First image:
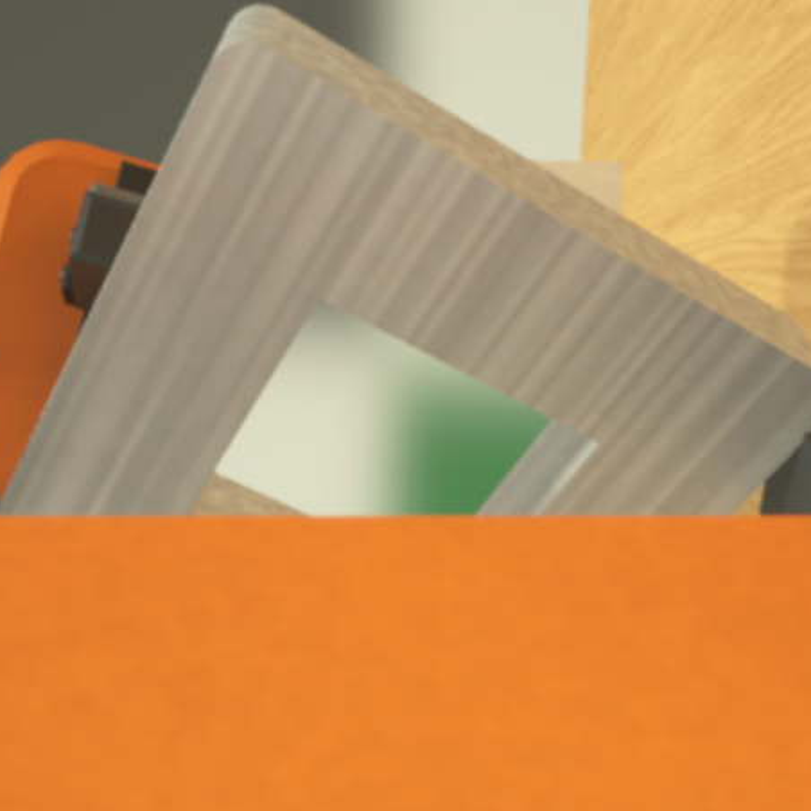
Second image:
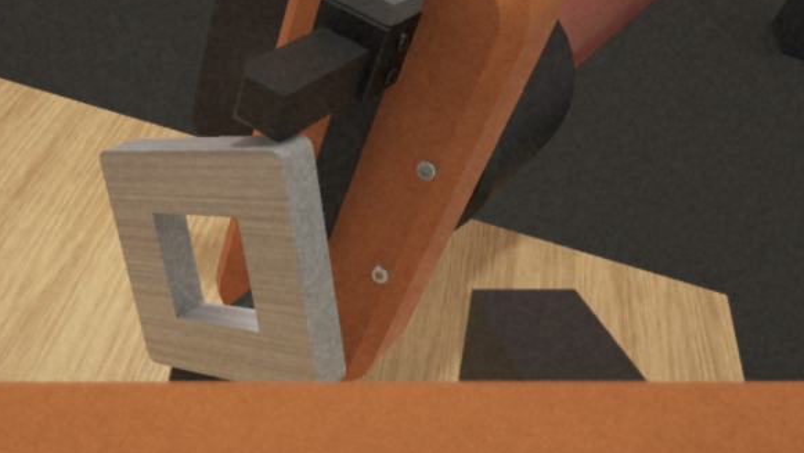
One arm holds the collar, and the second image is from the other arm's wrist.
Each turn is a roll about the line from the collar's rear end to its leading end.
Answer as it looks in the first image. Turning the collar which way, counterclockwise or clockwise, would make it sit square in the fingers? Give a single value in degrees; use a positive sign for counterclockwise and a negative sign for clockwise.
31
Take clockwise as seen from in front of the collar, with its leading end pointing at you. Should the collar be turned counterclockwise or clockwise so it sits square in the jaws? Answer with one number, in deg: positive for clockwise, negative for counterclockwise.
31
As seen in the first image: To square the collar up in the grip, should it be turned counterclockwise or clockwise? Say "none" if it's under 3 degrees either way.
Counterclockwise
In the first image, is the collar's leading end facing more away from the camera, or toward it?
Away
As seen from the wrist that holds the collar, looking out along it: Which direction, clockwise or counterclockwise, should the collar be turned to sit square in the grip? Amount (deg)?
31 degrees counterclockwise
